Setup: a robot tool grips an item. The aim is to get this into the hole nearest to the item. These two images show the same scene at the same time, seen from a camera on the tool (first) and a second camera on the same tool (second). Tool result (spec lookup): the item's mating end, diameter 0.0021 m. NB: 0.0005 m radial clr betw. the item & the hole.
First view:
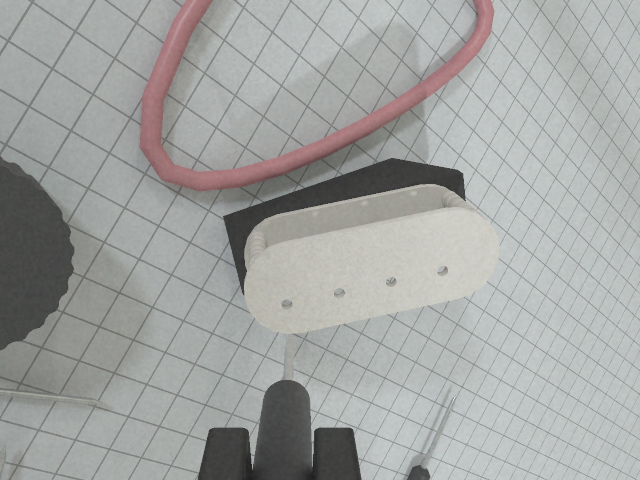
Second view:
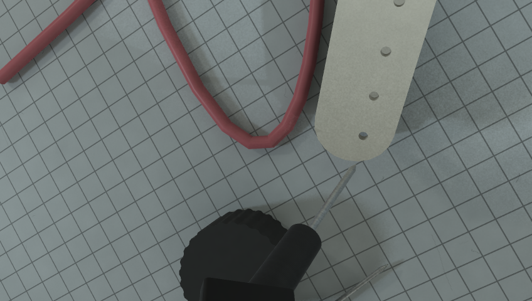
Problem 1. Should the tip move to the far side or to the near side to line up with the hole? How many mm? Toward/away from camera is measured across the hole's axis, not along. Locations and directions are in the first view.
0 mm

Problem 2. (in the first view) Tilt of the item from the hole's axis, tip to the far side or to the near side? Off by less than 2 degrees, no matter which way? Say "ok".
far side

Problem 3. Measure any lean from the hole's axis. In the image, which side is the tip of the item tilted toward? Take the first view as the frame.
Right

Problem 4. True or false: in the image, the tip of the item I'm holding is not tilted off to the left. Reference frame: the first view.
True
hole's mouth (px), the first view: (286, 304)
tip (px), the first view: (290, 337)
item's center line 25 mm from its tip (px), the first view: (288, 376)
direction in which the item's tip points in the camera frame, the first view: [-0.03, -0.15, 0.99]
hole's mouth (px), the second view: (363, 136)
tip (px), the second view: (355, 164)
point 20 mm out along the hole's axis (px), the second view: (356, 165)
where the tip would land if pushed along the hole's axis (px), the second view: (361, 136)
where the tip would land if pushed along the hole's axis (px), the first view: (285, 303)
